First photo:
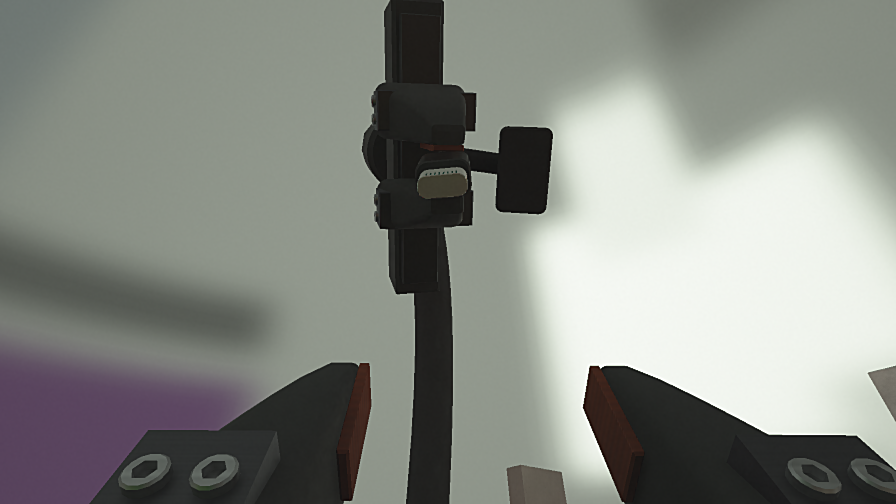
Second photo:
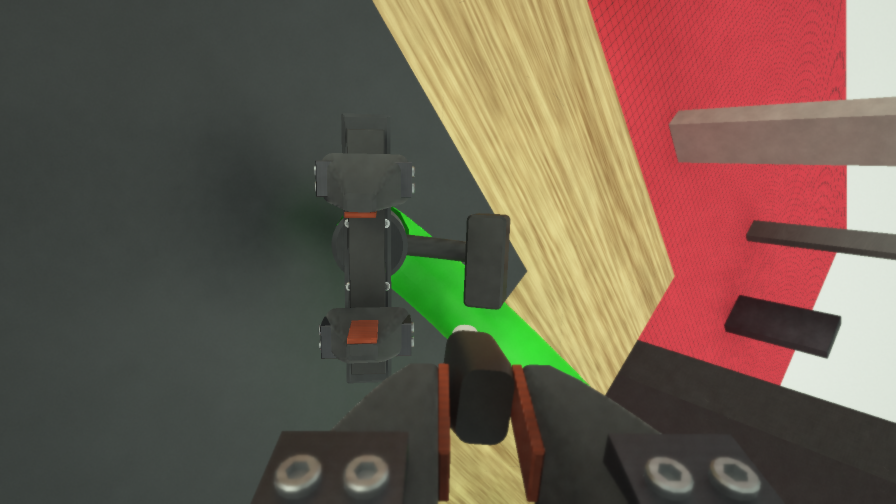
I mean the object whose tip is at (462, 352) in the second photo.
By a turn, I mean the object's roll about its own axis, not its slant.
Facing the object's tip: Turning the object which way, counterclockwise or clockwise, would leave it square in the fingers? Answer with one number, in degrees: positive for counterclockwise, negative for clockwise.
-6
